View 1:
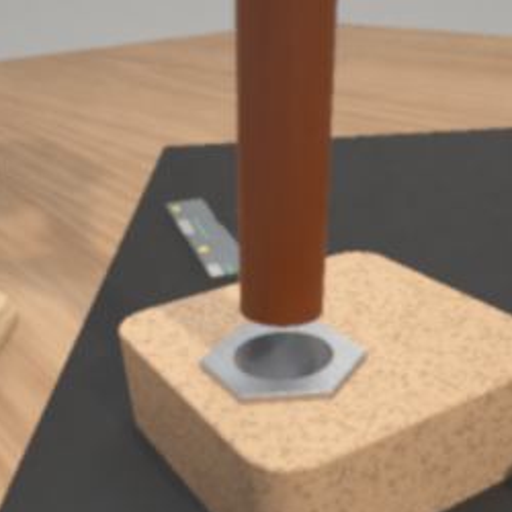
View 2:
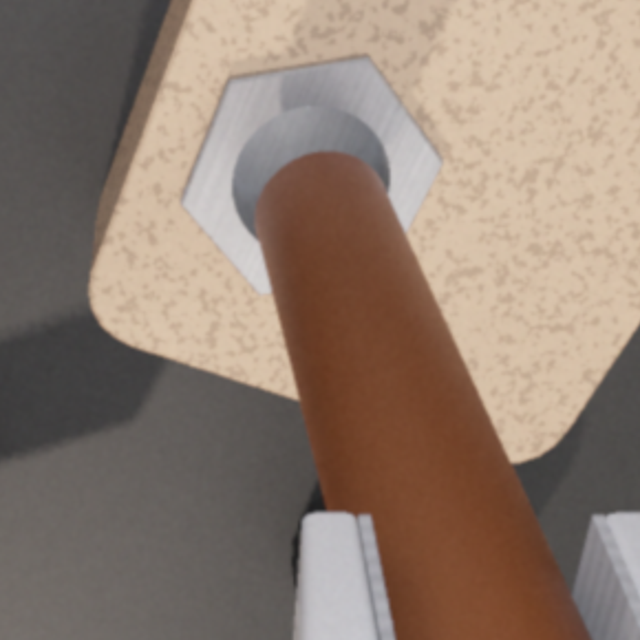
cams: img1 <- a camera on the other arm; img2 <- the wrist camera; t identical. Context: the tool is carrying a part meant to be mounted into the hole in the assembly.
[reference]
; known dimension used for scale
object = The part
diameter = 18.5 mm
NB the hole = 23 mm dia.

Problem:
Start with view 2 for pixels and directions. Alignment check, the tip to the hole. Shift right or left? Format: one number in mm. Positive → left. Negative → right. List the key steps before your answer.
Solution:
Tip at (321, 215), hole at (310, 184)
Gap along the axis ≈ 11.1 mm
Pushed straight in, it lands at (314, 183)
Its miss has a component of 3.2 px right
Scale that way ≈ 7.01 px/mm
Offset = 3.2 / 7.01 = 0.5 mm
Final answer: 0.5
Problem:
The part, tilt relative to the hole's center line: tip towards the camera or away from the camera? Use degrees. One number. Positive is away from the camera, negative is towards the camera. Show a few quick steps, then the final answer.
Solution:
Tip at (321, 215)
50 mm back along its center line: (394, 422)
If it were straight, that would be at (366, 410)
The difference has a component of 18.3 px away from the camera
At about 7.82 px/mm, that's 18.3 / 7.82 = 2.3 mm
Its tail end leans asin(2.3 / 50) = 3° that way, so its tip points towards the camera
Final answer: -3
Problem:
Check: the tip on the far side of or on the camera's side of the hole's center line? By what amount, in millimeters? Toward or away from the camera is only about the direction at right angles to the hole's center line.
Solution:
0.0 mm
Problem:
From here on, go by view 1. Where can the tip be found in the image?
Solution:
(281, 309)
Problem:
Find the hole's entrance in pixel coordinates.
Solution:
(283, 354)
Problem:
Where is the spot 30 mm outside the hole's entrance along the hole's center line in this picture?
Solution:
(276, 227)
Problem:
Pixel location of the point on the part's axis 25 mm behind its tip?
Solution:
(283, 196)
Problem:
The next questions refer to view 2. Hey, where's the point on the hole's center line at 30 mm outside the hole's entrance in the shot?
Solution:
(332, 278)
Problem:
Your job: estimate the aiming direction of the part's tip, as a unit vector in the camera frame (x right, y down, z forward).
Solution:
[-0.07, -0.62, 0.78]
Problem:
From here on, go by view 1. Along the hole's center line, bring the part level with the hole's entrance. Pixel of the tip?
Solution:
(283, 353)
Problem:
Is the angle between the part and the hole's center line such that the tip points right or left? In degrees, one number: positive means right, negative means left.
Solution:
-4
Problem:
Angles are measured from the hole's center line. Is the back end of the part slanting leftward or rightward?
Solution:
It slants rightward.
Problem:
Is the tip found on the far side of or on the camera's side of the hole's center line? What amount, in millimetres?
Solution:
0.4 mm to the far side
